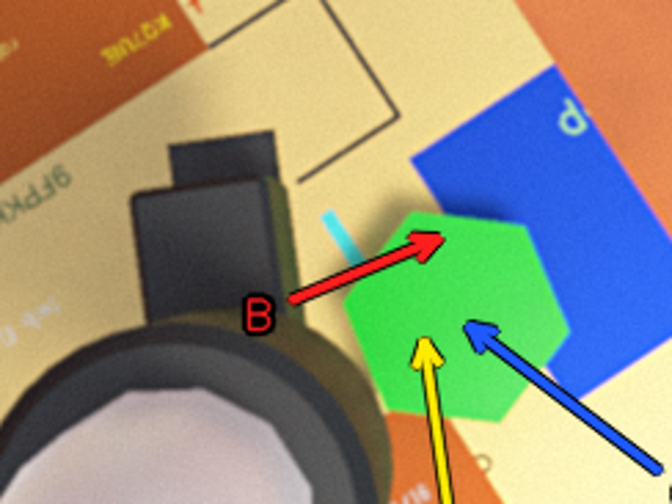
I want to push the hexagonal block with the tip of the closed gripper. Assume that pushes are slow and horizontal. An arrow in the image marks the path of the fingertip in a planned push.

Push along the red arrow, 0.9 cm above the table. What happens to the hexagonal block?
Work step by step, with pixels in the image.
The push goes from (292, 299) to (437, 239).
In the image, it goes mostly right.
The center of mass is at (455, 315).
The push's line passes above the center of mass.
Pushing right, above the center of mass, turns it clockwise.
Answer: It slides, and turns clockwise by about 35° (seen from above).
